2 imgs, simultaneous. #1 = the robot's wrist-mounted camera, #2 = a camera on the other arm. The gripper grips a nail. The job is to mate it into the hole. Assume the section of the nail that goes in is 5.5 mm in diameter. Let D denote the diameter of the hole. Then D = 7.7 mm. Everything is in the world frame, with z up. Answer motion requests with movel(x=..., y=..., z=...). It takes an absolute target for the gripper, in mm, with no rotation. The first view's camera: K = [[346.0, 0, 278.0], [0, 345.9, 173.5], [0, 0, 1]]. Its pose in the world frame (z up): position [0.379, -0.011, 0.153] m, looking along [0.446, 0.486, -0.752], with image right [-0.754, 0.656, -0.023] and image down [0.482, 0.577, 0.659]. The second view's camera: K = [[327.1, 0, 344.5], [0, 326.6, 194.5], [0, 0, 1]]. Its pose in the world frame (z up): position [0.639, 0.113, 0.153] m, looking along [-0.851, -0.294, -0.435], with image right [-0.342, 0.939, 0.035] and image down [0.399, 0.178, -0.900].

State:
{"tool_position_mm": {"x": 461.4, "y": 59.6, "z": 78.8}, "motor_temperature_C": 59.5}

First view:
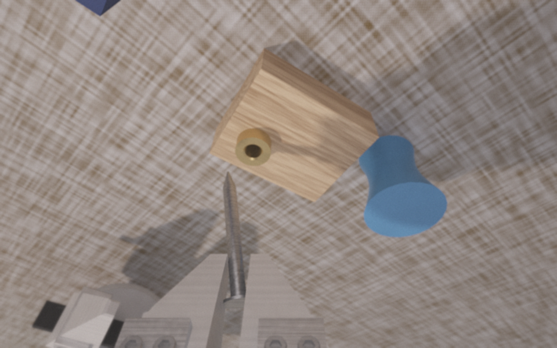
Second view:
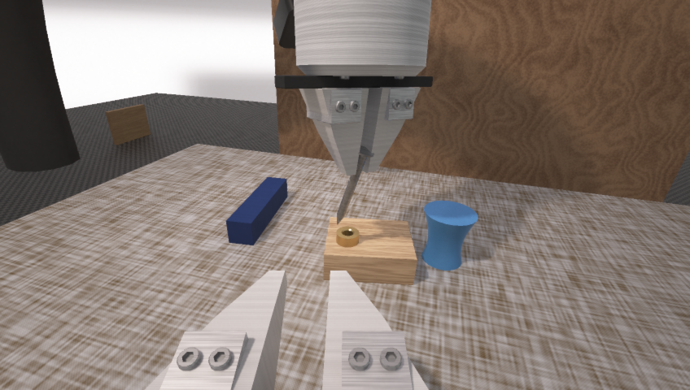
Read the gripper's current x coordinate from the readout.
461.4
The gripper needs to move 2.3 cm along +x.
movel(x=484.4, y=59.6, z=78.8)
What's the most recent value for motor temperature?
59.5 C
